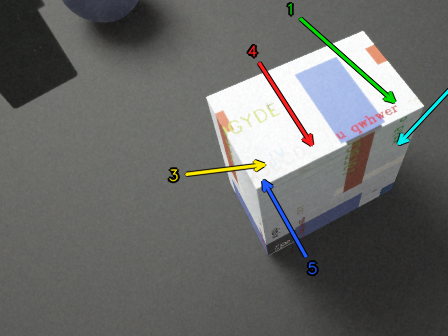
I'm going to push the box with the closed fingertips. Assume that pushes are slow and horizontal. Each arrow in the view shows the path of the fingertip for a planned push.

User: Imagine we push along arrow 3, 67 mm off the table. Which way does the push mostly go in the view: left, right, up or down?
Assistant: right

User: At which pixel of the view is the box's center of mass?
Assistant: (312, 150)

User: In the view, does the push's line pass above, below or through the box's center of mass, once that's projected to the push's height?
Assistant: Below it

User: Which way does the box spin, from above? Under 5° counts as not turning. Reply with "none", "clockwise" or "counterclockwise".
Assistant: counterclockwise
